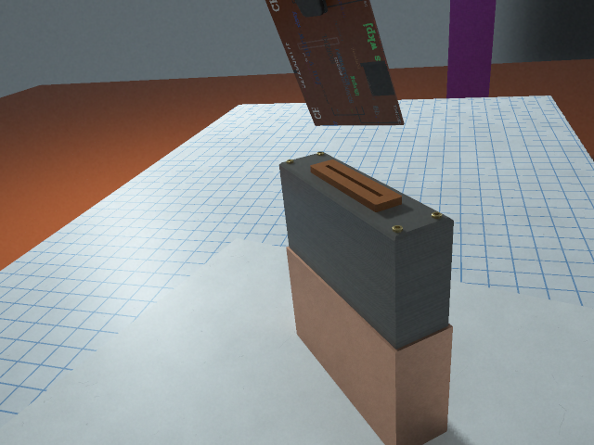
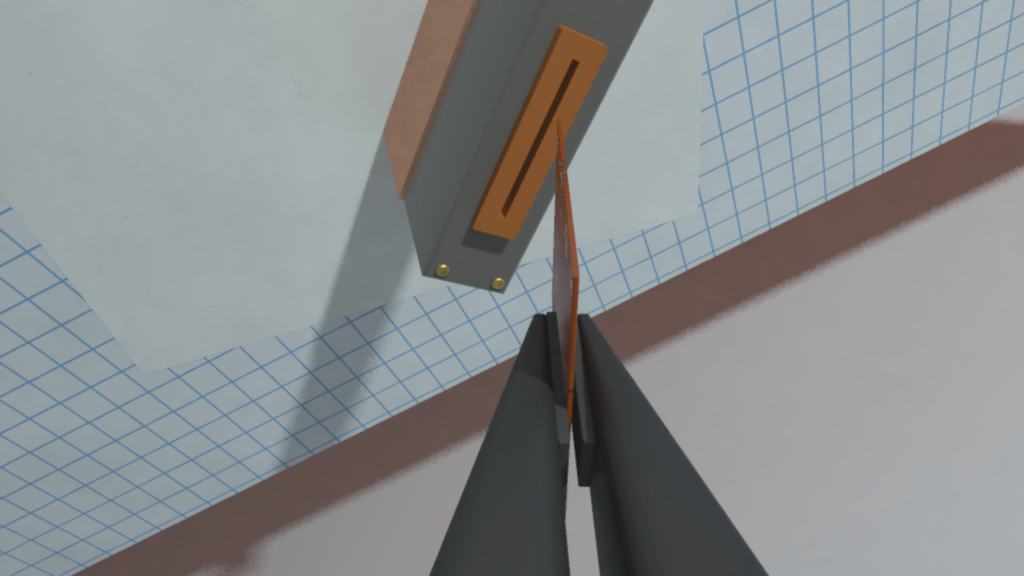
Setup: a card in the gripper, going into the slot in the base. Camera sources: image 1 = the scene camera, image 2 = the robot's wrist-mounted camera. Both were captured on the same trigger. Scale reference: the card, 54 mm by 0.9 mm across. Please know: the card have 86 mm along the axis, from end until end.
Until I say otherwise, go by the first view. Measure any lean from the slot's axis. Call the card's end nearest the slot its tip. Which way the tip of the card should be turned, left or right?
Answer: It should be turned to the left.
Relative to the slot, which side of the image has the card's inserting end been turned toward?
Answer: Right
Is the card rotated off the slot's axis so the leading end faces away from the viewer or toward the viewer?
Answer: Away
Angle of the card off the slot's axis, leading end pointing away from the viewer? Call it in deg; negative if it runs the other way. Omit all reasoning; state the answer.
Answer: 10
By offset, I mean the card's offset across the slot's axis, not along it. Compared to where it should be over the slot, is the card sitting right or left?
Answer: right
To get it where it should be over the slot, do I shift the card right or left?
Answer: left
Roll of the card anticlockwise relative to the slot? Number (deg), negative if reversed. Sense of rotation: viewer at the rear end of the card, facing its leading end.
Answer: 24
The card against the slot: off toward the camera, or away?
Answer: toward the camera
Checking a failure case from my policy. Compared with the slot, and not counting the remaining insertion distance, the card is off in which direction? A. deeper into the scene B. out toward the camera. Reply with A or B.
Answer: B
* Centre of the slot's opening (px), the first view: [351, 179]
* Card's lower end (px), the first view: [356, 125]
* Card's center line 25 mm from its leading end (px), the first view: [341, 80]
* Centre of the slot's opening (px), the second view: [536, 144]
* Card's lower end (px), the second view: [555, 213]
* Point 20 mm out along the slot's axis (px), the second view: [555, 171]
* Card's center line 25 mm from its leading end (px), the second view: [558, 253]
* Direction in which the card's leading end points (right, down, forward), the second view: [0.04, -0.50, 0.87]
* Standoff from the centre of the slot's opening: 32 mm
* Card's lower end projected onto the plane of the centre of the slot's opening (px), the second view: [525, 165]
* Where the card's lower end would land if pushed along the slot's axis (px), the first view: [359, 183]
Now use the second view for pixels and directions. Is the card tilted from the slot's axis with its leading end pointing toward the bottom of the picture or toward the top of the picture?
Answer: Down
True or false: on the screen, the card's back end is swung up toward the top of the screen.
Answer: True
